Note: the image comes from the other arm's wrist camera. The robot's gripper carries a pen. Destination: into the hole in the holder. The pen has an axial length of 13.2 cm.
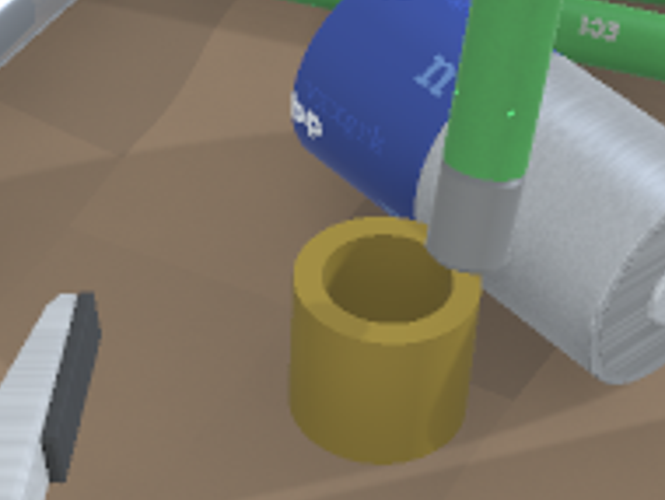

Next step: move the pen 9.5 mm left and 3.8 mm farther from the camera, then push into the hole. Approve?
Not yet. Tilt the pen's top 4.6° left and 15.1° closer to the camera, pivoting on its bottom. Then make that move, and guide it straight in.

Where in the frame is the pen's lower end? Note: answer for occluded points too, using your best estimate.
[465, 257]

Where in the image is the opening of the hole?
[387, 278]

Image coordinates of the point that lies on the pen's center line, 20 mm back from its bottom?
[494, 111]

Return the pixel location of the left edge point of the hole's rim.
[322, 271]

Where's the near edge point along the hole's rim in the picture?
[382, 323]

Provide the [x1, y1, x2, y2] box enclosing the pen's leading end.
[432, 241, 499, 274]

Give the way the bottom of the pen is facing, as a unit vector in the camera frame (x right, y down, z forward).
[-0.20, 0.85, 0.49]

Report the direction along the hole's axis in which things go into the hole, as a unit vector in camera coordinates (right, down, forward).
[-0.11, 0.70, 0.70]

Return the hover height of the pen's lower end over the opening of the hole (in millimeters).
8.3

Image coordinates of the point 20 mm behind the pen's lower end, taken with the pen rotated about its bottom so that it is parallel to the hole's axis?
[480, 131]

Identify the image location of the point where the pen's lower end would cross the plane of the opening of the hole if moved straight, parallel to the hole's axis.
[460, 306]
